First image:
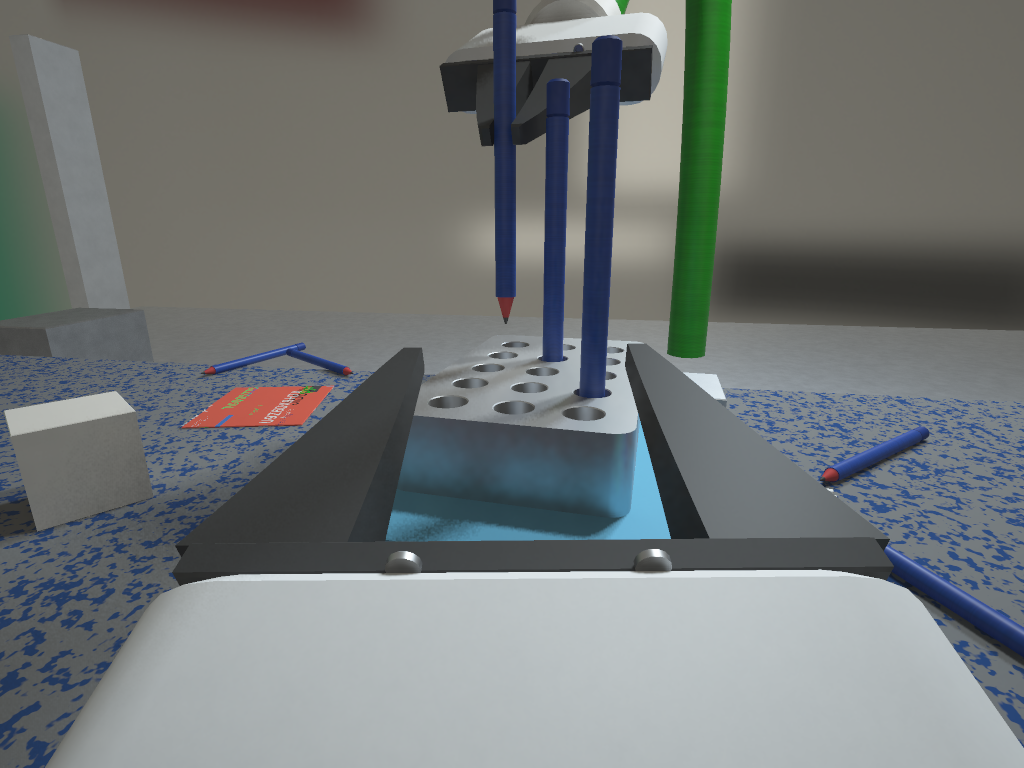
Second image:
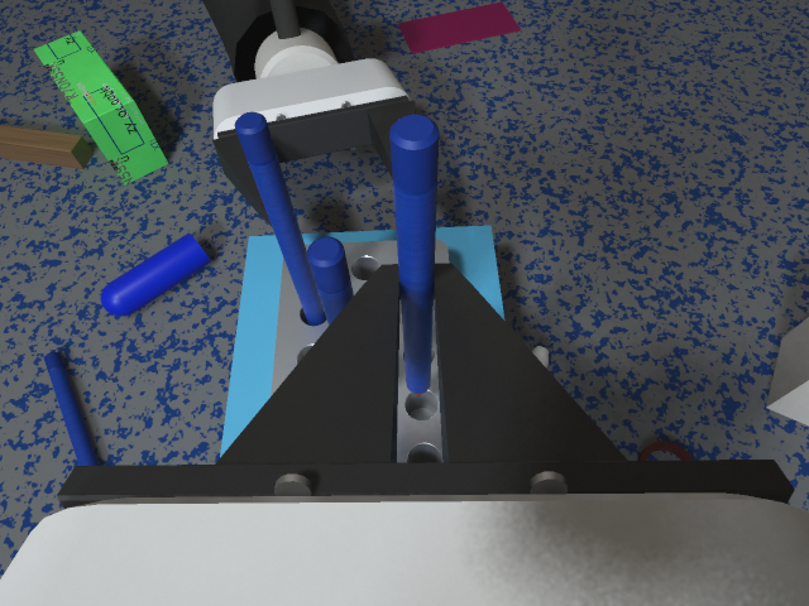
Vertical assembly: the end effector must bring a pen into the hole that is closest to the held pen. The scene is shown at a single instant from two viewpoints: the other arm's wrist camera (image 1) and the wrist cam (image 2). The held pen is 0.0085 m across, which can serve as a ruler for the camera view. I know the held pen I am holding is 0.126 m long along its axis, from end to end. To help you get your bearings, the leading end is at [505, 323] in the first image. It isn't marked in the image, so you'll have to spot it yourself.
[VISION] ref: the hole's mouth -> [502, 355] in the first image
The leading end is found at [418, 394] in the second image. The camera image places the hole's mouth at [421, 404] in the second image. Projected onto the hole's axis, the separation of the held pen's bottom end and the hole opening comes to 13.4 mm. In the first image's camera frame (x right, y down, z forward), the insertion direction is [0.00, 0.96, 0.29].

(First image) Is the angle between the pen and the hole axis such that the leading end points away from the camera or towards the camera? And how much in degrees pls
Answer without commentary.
0°
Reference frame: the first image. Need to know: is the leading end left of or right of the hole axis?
right
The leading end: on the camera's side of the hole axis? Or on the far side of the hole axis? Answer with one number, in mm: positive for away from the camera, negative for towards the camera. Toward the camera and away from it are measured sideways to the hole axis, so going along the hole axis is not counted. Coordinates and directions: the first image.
1
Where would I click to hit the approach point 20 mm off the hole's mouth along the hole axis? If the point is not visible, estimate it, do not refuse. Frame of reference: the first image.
[502, 308]
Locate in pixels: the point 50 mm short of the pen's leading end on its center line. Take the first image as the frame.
[505, 199]
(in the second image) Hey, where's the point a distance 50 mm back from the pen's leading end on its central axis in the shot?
[417, 331]
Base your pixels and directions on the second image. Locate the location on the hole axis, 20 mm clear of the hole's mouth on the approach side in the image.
[421, 385]
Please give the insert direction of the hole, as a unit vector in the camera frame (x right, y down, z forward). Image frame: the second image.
[0.03, 0.50, 0.86]
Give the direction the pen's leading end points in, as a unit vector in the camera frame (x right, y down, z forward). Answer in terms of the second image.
[0.03, 0.50, 0.86]
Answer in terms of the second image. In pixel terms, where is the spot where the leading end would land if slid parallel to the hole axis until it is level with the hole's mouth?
[418, 407]
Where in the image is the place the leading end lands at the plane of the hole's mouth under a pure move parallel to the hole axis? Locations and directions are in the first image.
[506, 354]
